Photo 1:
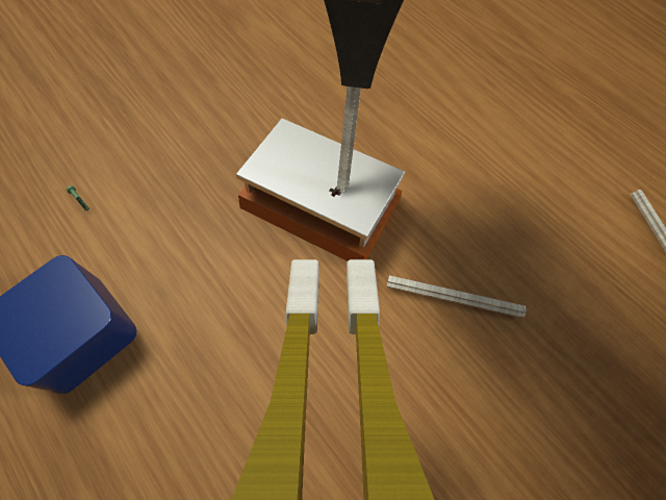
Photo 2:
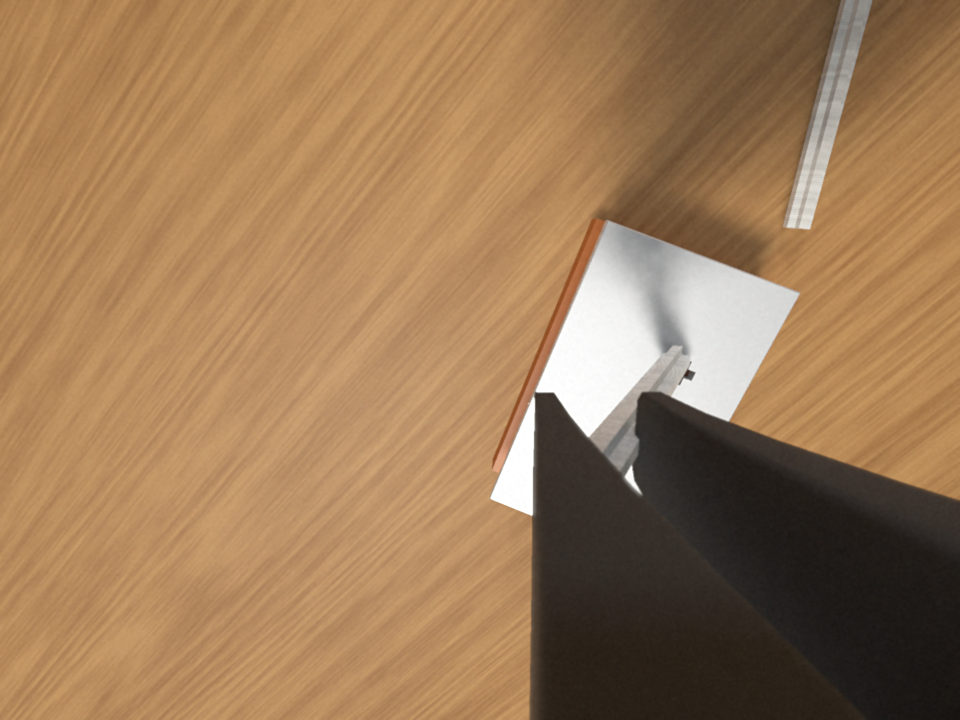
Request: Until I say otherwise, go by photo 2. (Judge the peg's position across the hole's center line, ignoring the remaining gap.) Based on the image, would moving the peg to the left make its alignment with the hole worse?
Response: Yes
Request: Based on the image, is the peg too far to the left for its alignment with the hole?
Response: Yes
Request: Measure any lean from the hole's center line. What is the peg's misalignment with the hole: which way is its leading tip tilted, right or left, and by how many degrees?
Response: Right, 22 degrees
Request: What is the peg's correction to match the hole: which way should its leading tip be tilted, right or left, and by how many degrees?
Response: Left, 22 degrees
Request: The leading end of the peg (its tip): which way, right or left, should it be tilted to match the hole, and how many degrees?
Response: Left, 22°
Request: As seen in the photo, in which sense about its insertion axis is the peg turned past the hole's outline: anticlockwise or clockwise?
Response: anticlockwise
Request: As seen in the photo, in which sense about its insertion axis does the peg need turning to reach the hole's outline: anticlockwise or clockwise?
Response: clockwise
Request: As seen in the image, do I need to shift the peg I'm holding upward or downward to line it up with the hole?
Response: downward
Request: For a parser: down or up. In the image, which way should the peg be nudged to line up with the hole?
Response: down
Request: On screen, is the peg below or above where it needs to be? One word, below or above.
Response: above
